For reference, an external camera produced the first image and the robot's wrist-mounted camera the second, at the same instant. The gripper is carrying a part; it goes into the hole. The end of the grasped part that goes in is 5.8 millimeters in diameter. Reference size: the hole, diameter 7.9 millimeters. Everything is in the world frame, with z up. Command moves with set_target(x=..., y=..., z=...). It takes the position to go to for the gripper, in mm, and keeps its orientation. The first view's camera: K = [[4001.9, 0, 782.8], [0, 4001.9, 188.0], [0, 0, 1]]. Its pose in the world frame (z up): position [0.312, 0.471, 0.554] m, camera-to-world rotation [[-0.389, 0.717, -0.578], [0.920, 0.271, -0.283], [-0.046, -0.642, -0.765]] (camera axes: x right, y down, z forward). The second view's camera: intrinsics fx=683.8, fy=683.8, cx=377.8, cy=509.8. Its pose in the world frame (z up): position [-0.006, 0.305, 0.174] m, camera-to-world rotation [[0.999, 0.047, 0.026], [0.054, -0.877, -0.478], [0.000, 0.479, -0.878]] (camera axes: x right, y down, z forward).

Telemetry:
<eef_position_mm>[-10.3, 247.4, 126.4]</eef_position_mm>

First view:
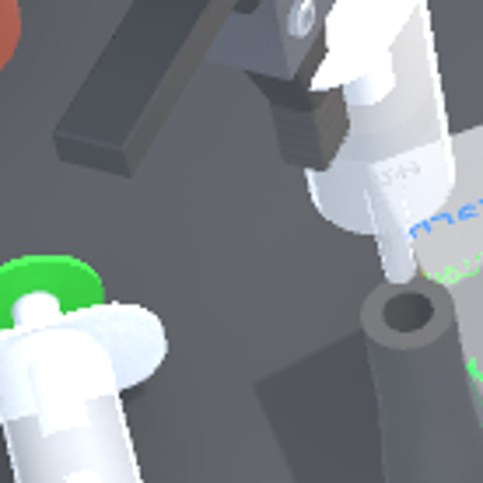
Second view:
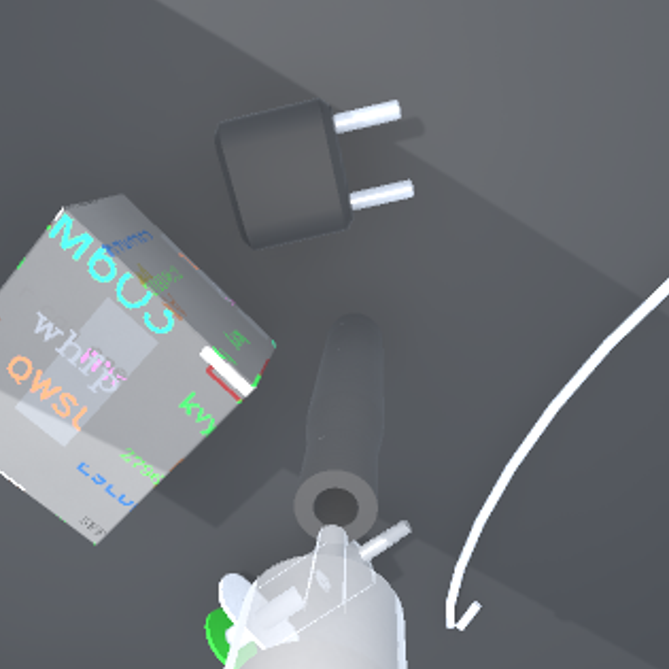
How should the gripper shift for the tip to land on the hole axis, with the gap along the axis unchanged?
set_target(x=-10.3, y=247.4, z=126.4)
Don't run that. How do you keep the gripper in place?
set_target(x=-10.3, y=247.4, z=126.4)
